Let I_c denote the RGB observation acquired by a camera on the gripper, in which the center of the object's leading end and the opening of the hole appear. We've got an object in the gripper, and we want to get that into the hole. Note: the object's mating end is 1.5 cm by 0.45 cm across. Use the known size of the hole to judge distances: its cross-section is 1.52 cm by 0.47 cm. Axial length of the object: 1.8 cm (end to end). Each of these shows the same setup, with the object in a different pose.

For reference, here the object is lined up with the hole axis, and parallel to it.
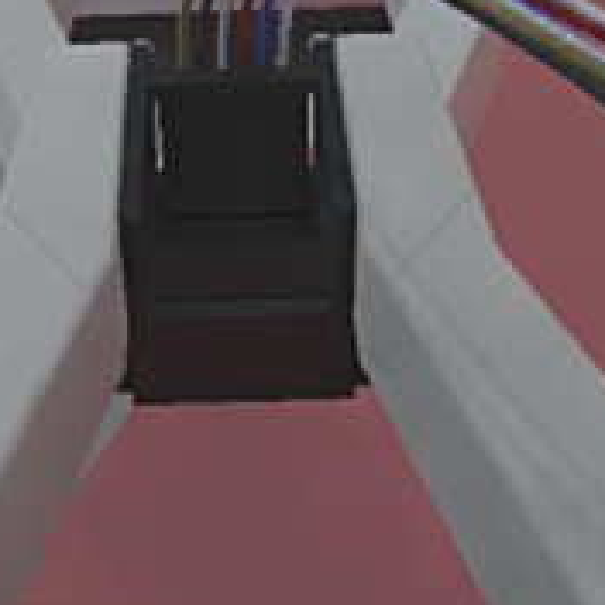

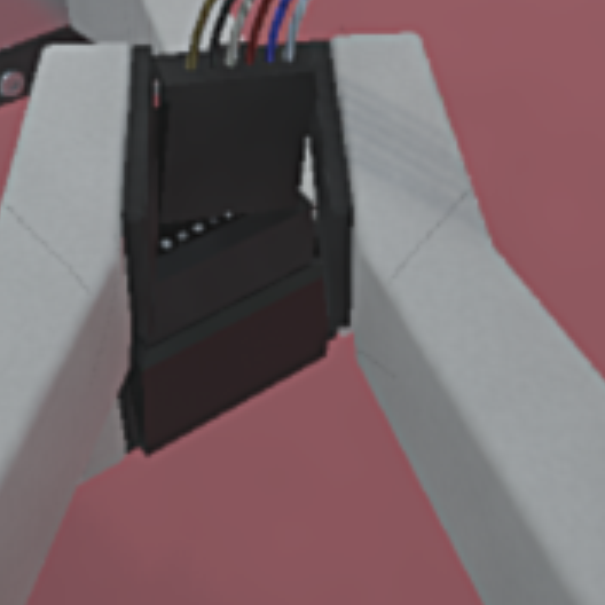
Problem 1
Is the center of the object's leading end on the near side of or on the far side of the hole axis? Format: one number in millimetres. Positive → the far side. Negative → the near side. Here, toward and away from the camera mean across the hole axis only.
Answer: -1.5

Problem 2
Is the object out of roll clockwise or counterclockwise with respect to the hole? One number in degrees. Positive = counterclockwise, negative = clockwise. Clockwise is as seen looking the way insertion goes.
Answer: -18

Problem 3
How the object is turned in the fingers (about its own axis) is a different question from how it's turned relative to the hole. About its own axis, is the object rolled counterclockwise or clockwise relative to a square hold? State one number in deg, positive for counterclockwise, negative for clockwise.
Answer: 14

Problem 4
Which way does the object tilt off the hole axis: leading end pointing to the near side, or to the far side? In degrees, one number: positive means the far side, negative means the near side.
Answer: -2
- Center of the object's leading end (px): [224, 202]
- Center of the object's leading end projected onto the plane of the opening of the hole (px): [224, 224]
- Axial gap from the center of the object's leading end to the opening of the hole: 3.1 mm

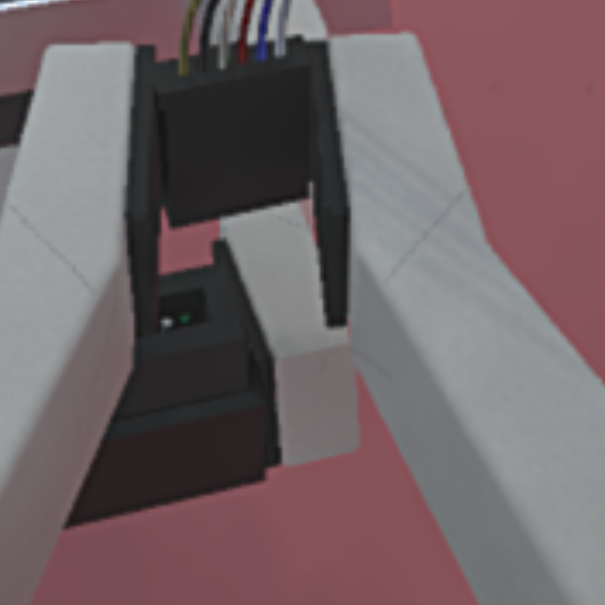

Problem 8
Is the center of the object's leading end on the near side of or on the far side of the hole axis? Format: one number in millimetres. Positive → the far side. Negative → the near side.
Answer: 2.3

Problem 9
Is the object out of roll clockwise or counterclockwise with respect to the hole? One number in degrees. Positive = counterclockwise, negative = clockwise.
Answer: 3

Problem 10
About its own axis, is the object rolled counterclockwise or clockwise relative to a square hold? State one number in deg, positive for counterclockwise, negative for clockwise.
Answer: 16

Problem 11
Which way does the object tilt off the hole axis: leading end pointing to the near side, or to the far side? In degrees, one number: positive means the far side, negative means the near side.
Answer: -3
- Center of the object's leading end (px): [234, 202]
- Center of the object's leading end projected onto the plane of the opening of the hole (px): [237, 294]
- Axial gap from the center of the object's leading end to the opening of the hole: 14.0 mm

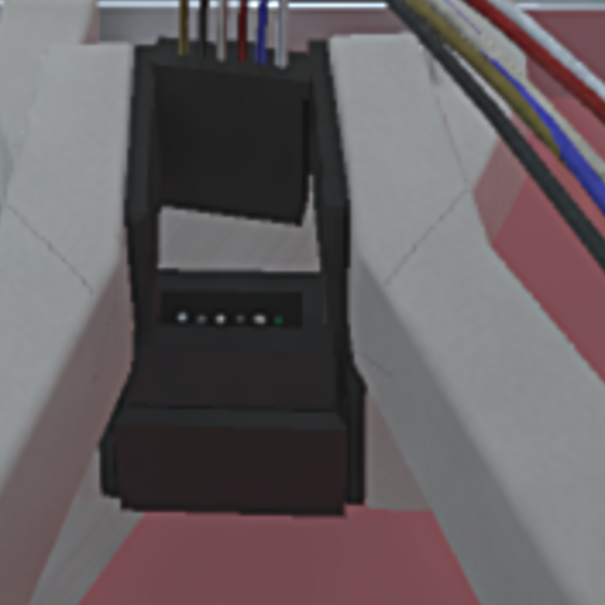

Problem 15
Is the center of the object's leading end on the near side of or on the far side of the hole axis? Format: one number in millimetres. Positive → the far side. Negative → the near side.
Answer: 4.9

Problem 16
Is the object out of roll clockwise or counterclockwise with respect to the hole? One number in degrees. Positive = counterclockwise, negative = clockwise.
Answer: -10

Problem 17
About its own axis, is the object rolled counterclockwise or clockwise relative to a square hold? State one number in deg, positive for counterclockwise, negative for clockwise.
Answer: -14

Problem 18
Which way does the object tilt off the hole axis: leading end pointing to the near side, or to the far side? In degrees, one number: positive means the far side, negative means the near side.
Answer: -3
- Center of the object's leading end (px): [235, 204]
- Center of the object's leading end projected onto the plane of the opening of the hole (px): [237, 272]
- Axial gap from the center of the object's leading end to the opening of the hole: 9.5 mm

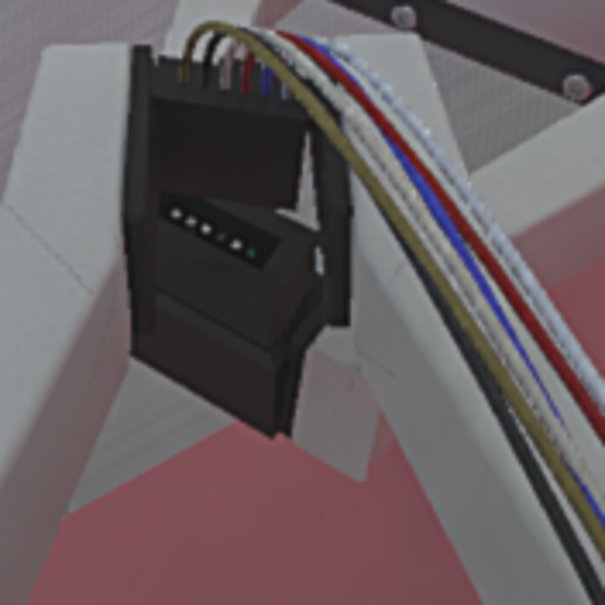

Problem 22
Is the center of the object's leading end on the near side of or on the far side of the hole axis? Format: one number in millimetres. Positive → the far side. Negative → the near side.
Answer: -1.1

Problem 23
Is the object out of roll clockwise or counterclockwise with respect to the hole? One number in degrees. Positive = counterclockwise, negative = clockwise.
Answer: 23

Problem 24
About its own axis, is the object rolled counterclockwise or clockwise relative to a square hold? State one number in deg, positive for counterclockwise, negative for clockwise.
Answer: -11

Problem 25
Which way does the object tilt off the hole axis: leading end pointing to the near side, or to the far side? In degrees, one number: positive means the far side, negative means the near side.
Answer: 9
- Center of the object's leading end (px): [230, 184]
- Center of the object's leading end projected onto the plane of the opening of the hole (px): [230, 232]
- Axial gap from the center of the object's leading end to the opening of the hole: 8.3 mm

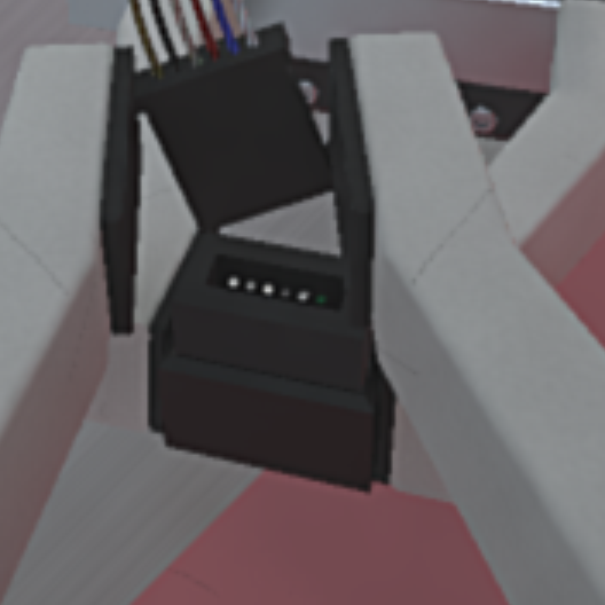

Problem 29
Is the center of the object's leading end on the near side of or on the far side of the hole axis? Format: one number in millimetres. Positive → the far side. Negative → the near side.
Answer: -2.0

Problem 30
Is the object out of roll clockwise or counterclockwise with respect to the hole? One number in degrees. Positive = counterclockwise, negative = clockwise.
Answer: 18

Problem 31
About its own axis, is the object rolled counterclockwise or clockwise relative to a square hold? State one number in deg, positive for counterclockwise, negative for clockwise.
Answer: 1

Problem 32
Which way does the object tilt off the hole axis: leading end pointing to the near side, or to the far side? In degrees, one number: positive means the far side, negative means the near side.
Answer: -7
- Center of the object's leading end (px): [268, 200]
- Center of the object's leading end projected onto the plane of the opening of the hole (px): [270, 295]
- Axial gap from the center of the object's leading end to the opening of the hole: 14.1 mm

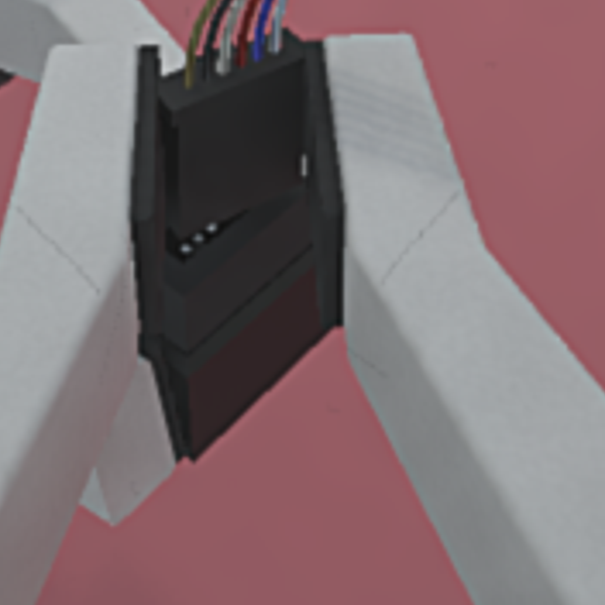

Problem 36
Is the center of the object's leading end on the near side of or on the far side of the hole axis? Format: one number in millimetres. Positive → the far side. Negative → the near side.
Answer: -1.4

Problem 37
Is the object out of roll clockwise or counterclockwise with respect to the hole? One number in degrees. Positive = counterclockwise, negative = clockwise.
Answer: -15

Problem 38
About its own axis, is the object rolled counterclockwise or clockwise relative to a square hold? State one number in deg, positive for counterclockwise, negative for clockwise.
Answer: 30

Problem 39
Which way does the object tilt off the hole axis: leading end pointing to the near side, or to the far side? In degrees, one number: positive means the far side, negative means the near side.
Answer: 1
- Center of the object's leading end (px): [231, 199]
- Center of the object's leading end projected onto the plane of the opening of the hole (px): [232, 221]
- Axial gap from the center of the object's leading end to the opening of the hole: 3.1 mm
